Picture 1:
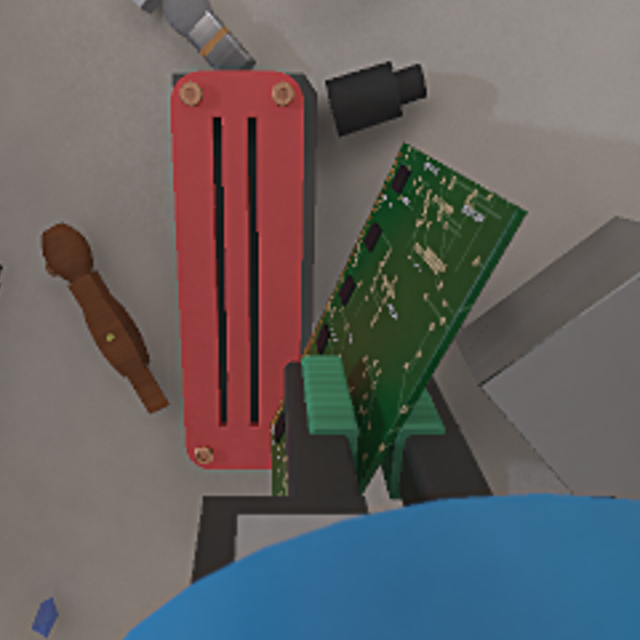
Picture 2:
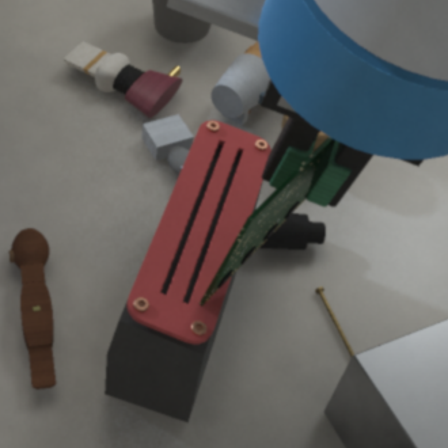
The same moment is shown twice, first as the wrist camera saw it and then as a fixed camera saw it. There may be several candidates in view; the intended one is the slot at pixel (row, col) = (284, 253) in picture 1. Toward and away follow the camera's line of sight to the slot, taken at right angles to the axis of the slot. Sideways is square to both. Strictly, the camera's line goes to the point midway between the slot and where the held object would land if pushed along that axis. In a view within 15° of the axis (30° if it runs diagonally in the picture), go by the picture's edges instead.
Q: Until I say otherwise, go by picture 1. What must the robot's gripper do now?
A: Tilt the held board's back end 7.7° up in the image, pivoting on its leading end. Twist it 21.6° counterclockwise, as seen from its back end. Shift the held board 21 mm left and 3 mm up in the image. Then push it straight in.

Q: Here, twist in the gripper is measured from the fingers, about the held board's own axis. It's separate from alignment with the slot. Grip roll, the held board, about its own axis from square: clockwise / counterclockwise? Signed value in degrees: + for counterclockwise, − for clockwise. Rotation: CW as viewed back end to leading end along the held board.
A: -21.7
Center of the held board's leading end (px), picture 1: [332, 298]
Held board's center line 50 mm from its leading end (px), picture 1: [362, 397]
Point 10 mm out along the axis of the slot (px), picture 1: [252, 292]
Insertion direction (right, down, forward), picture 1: [0.00, -0.29, 0.96]
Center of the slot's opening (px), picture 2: [215, 219]
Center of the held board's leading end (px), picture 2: [267, 236]
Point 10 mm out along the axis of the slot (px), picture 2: [222, 204]
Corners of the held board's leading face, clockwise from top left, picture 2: [322, 176], [325, 178], [205, 303], [202, 300]
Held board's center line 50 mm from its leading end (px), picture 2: [309, 169]
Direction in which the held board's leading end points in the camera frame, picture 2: [-0.14, 0.49, 0.86]
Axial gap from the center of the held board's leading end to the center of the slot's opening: 5 mm
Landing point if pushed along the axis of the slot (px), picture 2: [263, 243]
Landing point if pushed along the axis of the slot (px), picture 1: [330, 293]

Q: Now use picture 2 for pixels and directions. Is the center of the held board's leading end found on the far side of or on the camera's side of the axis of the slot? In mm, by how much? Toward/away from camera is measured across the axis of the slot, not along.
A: 0 mm
